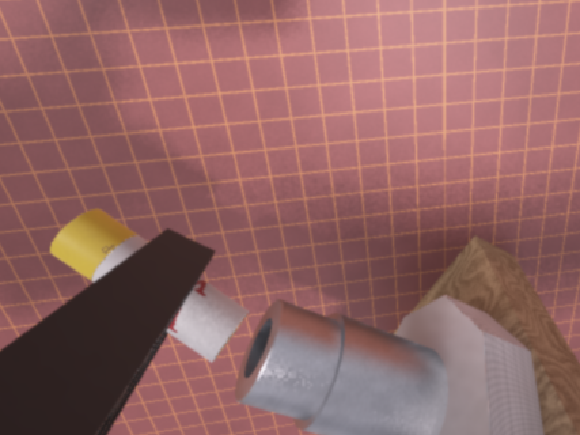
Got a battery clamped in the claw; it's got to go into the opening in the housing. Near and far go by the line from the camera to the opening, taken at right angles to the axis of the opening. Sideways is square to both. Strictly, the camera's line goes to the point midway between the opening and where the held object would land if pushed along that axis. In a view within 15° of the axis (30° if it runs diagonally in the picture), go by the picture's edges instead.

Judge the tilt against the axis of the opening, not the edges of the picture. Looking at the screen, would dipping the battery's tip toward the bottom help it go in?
No

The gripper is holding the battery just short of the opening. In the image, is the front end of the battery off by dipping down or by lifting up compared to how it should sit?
down

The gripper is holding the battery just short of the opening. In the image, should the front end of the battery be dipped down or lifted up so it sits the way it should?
up

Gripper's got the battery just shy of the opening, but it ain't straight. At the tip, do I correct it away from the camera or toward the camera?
Away

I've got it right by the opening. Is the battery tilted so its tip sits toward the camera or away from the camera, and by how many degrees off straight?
Tip toward the camera, 11°
